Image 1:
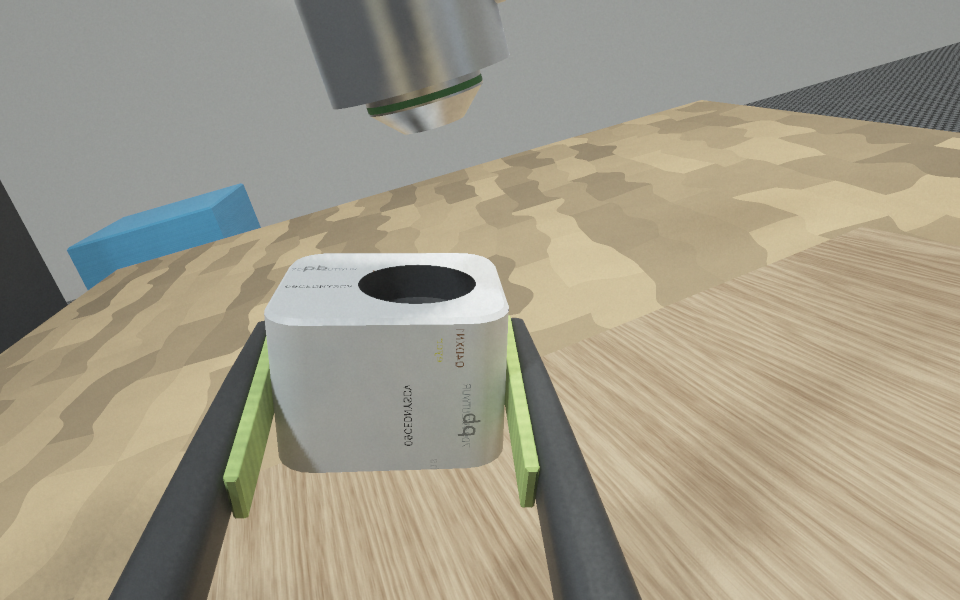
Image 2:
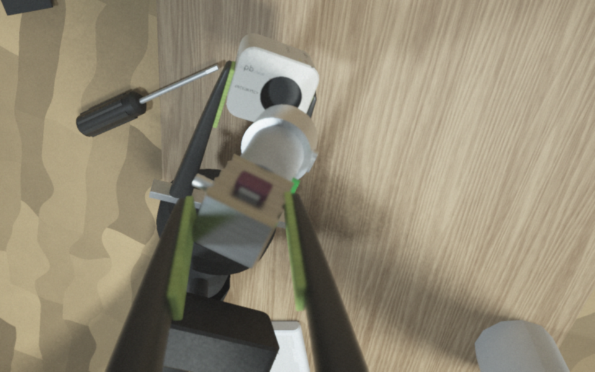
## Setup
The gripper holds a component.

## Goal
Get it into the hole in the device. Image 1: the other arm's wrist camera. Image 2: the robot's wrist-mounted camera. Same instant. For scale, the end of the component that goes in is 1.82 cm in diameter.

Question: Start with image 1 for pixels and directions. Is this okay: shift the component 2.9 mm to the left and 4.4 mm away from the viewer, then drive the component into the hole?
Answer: Not yet. Tilt the component's rear end 17 deg to the right, pivoting on its tip. Then make that move, and guide it straight in.
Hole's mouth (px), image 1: (417, 282)
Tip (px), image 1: (433, 124)
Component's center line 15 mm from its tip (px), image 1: (403, 23)
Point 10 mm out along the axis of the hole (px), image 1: (416, 227)
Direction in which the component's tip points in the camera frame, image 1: [0.27, 0.88, 0.39]
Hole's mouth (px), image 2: (281, 97)
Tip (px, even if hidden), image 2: (288, 131)
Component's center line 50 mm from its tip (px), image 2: (258, 183)
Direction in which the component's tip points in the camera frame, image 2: [0.18, -0.47, 0.86]
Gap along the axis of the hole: 27.9 mm
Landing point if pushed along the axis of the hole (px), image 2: (283, 106)
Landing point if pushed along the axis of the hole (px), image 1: (434, 291)
